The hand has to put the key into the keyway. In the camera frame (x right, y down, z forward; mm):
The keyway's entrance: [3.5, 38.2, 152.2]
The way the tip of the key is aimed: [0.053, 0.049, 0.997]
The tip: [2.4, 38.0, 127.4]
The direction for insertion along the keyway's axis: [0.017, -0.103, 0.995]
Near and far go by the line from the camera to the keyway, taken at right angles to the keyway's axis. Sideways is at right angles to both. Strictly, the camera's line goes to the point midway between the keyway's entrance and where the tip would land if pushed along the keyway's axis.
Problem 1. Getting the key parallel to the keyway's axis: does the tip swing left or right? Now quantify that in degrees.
1.9° left

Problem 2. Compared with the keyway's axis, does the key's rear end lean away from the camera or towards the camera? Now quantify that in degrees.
8.7° towards

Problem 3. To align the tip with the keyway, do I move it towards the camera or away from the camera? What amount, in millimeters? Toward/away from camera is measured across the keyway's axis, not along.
2.8 mm away

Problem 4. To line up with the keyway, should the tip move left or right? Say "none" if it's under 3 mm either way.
none
